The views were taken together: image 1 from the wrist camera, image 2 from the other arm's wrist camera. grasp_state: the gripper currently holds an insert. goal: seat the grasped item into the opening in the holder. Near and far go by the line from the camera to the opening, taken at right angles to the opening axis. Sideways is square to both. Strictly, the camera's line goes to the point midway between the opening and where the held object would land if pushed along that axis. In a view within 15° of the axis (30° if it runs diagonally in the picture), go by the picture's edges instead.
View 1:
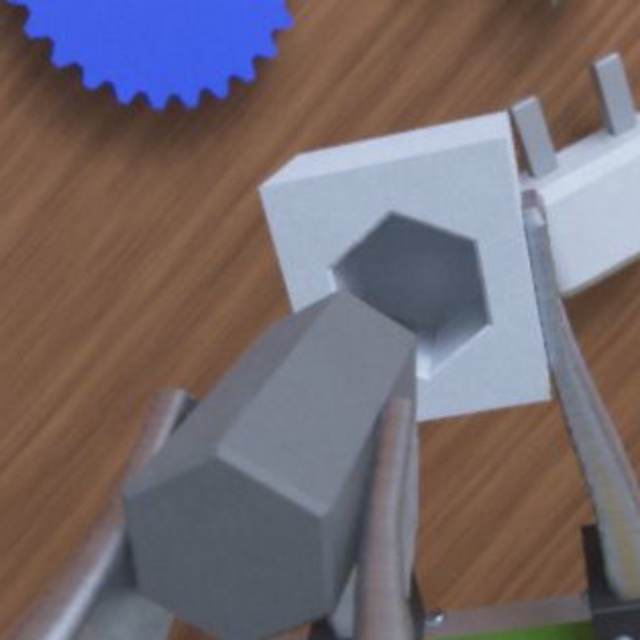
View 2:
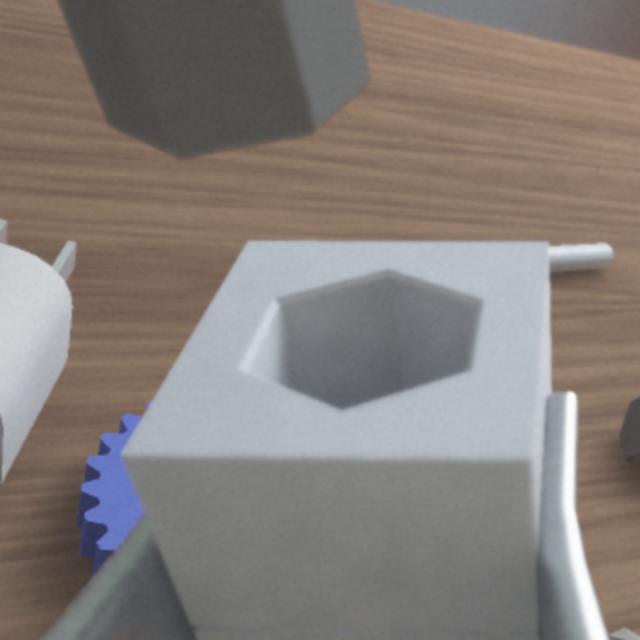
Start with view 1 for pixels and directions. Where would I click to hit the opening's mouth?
[410, 297]

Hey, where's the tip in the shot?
[345, 369]

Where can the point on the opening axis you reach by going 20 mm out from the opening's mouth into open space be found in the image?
[394, 345]

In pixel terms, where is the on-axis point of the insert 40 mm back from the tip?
[240, 536]

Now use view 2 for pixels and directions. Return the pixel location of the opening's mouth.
[367, 332]

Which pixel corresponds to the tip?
[245, 110]

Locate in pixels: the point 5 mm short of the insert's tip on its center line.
[225, 45]

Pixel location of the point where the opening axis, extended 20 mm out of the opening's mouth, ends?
[331, 124]

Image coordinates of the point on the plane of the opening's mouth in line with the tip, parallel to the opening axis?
[298, 339]

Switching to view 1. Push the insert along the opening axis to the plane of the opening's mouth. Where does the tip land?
[368, 315]

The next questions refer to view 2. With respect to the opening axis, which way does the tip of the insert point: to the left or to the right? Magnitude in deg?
right, 4°

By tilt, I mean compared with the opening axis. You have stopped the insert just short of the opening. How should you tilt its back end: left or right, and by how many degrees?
Right, 4°

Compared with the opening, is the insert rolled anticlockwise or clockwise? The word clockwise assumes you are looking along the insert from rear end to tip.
clockwise

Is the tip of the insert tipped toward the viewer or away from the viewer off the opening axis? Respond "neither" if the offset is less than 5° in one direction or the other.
neither

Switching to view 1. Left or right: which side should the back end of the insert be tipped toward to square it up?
Right

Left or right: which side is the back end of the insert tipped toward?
Left
